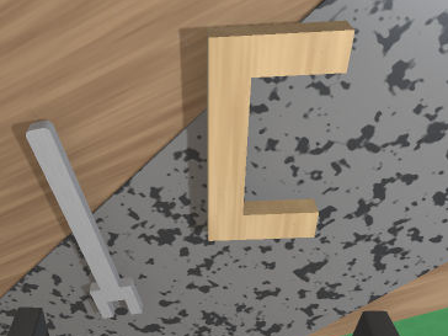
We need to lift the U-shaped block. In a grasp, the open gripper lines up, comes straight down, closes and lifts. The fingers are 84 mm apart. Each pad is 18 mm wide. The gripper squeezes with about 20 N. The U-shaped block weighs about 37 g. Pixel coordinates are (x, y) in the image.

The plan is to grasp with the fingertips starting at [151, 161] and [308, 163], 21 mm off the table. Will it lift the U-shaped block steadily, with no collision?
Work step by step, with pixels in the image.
Way in: clear.
Between the pads: nothing. They close 8 mm short of it.
Answer: No
